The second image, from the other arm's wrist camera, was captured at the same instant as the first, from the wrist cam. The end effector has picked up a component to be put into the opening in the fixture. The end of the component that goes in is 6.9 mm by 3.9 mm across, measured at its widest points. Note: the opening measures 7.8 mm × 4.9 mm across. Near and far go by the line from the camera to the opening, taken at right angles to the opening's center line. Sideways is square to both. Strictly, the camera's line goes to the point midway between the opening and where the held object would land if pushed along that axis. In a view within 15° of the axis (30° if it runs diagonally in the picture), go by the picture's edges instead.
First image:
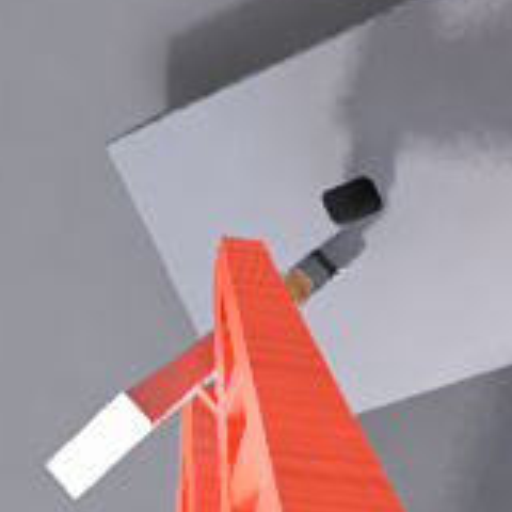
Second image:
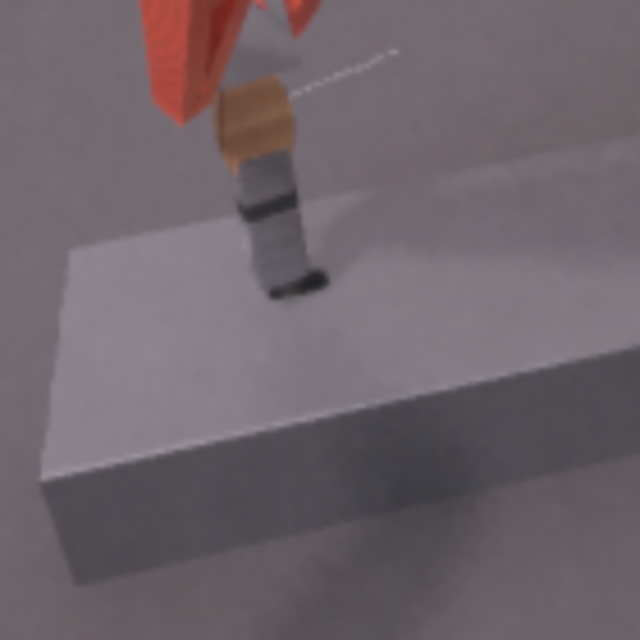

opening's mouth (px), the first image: (352,201)
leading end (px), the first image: (342,249)
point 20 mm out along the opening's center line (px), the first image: (281,254)
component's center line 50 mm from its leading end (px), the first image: (151,403)
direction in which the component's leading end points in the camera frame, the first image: [0.43, -0.28, 0.86]
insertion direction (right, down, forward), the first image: [0.46, -0.30, 0.83]
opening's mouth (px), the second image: (297,284)
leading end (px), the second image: (280,276)
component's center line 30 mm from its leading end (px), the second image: (243,65)
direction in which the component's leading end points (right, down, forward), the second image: [0.05, 0.89, 0.45]
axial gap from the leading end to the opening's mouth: 4.9 mm
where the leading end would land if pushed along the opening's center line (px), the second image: (288,307)
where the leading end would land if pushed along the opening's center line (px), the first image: (358,237)

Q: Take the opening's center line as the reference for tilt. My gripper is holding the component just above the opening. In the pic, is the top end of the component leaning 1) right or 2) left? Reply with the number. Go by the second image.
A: 1

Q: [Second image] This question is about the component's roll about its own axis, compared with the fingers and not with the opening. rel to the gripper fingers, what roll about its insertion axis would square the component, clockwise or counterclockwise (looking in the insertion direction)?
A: counterclockwise

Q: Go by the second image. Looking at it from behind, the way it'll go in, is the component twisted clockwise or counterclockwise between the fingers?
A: clockwise

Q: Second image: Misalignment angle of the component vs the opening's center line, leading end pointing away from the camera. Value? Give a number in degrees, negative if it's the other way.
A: 0

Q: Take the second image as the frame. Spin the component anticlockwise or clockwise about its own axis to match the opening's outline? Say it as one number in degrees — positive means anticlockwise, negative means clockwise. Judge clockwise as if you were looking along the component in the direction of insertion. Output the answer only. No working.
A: -19

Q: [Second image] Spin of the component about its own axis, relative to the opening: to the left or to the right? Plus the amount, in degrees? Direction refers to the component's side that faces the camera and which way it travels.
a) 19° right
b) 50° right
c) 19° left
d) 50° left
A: a

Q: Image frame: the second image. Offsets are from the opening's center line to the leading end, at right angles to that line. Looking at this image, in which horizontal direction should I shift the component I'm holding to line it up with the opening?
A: To the right.

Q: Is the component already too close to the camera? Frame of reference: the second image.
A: Yes

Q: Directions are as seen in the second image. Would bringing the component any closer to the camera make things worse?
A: Yes

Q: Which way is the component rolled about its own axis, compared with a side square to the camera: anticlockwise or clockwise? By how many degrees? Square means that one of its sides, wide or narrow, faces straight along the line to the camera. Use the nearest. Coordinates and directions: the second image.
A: Can't tell exactly from this view: somewhere between 1° anticlockwise and 36° anticlockwise. I'd look again from closer, or from another side.
